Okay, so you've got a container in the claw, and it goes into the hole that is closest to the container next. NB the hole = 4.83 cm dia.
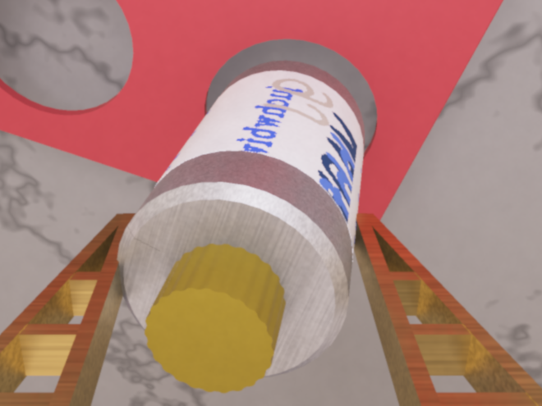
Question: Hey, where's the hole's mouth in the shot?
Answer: (289,120)

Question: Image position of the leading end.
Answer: (287,132)

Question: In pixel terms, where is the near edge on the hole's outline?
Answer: (304,40)

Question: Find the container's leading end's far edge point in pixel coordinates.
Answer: (275,190)

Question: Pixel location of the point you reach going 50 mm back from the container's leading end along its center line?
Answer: (251,229)

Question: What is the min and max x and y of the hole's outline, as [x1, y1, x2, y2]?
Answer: [205, 39, 377, 190]

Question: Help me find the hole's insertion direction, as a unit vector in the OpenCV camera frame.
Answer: [0.15, -0.56, 0.82]

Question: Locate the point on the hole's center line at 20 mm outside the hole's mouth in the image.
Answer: (281,159)

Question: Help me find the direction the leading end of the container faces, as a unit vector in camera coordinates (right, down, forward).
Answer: [0.20, -0.43, 0.88]

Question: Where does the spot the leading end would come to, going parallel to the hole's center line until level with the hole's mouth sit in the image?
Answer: (290,116)

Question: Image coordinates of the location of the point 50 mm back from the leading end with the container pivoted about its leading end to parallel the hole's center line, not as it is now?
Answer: (263,258)

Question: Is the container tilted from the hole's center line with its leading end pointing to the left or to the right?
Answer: Right

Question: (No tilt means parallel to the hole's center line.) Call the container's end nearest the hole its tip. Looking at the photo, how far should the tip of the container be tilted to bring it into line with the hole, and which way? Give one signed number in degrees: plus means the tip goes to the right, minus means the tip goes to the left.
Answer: -4.0°

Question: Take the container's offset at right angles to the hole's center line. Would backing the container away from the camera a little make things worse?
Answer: No

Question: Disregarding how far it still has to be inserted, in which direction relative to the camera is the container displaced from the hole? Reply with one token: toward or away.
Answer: toward

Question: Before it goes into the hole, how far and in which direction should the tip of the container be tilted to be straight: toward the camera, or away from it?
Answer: 7.5° toward the camera

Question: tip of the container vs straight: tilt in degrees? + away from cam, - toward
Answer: +7.5°
